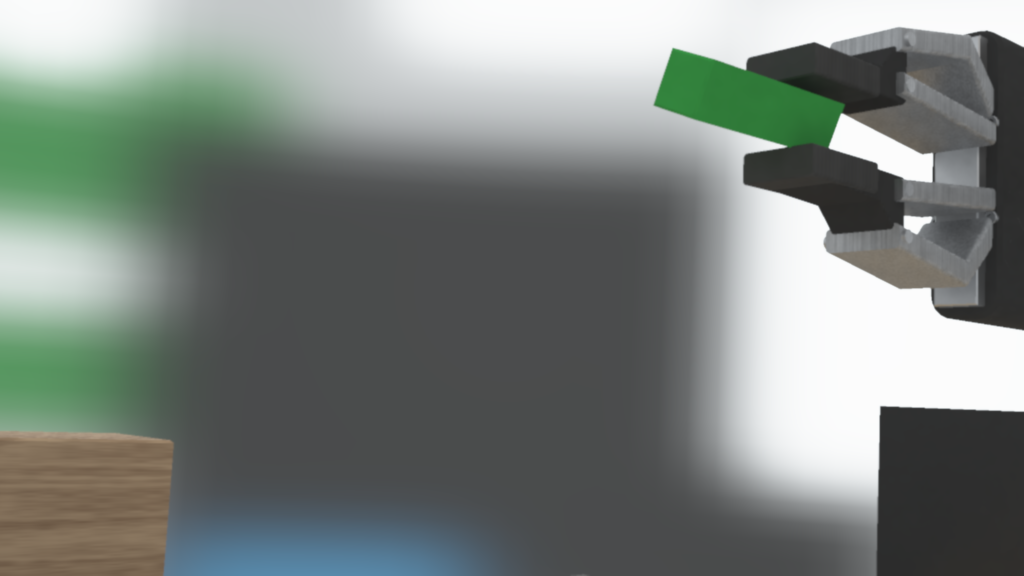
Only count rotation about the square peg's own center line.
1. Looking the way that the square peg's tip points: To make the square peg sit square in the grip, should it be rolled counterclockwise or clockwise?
clockwise

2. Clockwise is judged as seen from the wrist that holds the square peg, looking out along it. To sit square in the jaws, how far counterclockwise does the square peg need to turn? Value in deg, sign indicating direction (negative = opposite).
-23

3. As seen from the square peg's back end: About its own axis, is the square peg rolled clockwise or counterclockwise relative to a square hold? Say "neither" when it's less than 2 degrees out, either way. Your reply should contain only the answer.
counterclockwise

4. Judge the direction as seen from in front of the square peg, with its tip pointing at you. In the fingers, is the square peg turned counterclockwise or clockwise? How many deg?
23 degrees clockwise
